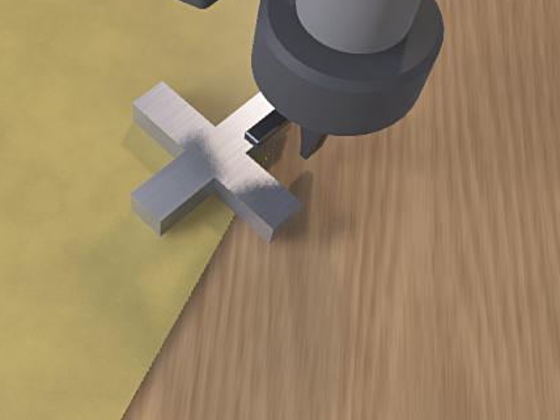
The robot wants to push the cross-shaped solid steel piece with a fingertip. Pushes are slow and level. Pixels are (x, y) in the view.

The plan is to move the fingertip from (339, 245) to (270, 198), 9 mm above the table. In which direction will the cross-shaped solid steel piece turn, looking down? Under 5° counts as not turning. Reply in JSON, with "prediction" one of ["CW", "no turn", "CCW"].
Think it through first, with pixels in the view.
In the view, it goes mostly left.
The center of mass is at (214, 160).
The push's line passes through the center of mass.
Pushing left, through the center of mass, slides it with almost no turn.
Answer: {"prediction": "no turn"}
